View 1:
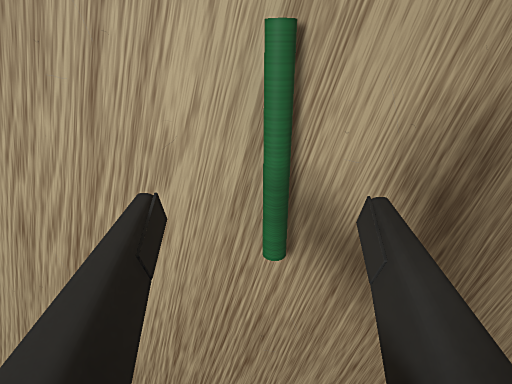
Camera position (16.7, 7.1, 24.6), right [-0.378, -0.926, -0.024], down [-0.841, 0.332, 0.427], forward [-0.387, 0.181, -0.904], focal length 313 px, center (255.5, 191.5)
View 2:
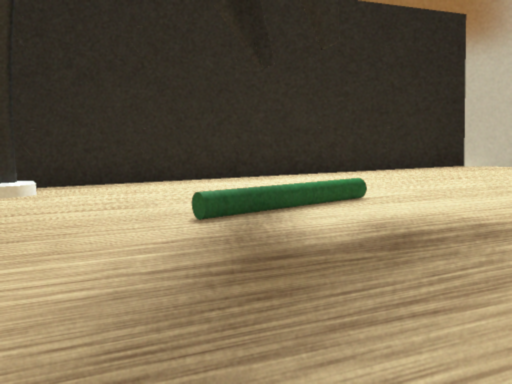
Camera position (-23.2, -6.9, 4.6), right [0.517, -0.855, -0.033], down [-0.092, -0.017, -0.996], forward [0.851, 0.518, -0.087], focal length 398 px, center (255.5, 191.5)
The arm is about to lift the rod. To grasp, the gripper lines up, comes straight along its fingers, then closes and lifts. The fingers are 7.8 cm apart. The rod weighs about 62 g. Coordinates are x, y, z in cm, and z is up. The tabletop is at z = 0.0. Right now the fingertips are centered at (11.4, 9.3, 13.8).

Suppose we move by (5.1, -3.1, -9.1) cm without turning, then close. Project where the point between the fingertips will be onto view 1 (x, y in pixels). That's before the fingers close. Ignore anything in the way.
(280, 41)

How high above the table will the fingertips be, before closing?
4.7 cm

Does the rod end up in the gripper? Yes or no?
No
